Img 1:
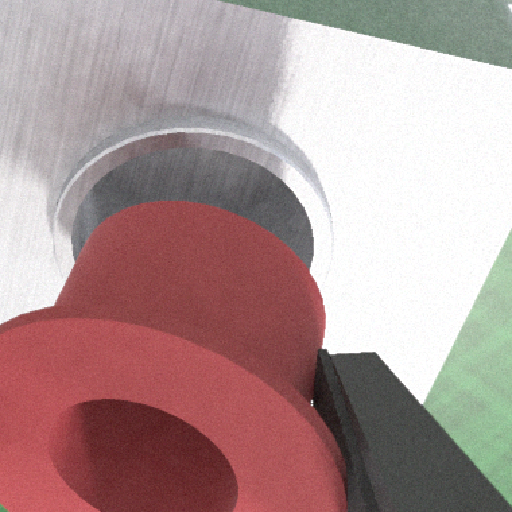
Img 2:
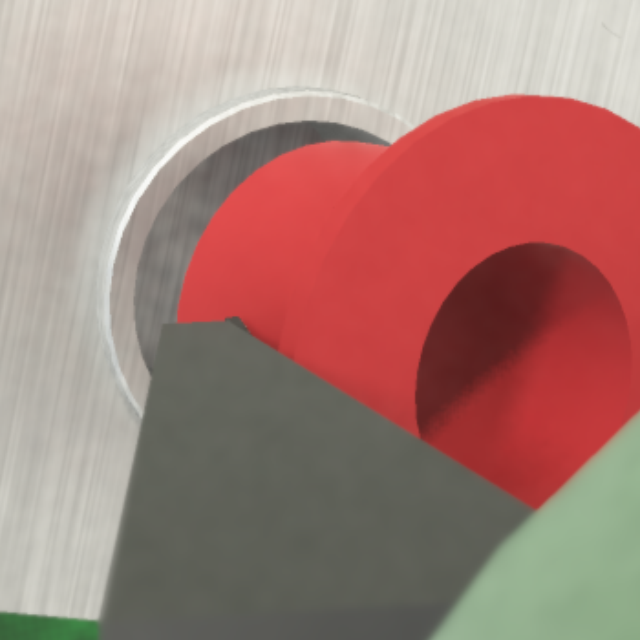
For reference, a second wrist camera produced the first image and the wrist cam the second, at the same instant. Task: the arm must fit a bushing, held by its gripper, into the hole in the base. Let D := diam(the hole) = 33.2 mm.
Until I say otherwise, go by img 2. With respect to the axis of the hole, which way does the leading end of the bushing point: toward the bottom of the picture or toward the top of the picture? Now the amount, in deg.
4° down
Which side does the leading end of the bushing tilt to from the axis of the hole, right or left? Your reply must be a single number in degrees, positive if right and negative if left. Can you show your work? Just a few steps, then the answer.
Leading end at (331, 321)
20 mm back along its center line: (482, 367)
If it were straight, that would be at (433, 390)
The difference has a component of 52.0 px right
At about 11.66 px/mm, that's 52.0 / 11.66 = 4.5 mm
Its back end leans asin(4.5 / 20) = 13° that way, so its leading end points left
Answer: -13
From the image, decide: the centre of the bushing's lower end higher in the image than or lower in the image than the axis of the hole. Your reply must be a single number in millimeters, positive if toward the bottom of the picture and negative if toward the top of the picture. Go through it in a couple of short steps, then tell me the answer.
Leading end at (331, 321), hole at (300, 291)
Gap along the axis ≈ 10.2 mm
Pushed straight in, it lands at (288, 292)
Its miss has a component of 0.2 px toward the bottom of the picture
Scale that way ≈ 10.17 px/mm
Offset = 0.2 / 10.17 = 0.0 mm
Answer: 0.0
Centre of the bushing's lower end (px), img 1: (198, 301)
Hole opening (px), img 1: (192, 248)
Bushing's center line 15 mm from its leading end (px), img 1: (166, 394)
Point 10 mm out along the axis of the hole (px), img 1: (189, 299)
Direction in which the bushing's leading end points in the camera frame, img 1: [0.27, -0.50, 0.82]
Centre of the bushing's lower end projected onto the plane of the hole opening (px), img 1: (200, 248)
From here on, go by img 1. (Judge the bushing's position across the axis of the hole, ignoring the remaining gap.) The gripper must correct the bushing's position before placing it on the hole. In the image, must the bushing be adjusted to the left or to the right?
To the left
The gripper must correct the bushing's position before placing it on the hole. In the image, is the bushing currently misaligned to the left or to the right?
To the right
